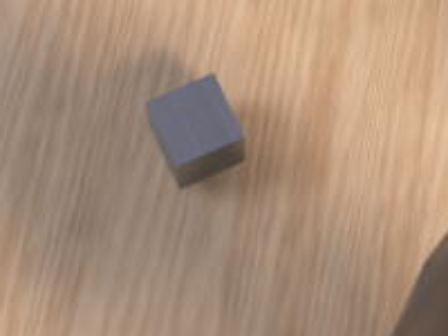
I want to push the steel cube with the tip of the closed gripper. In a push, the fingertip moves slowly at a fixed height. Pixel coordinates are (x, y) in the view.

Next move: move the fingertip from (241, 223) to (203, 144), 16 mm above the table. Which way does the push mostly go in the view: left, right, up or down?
up

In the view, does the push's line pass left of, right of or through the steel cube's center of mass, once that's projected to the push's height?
Through it

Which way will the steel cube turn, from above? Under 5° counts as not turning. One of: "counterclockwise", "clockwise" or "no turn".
no turn
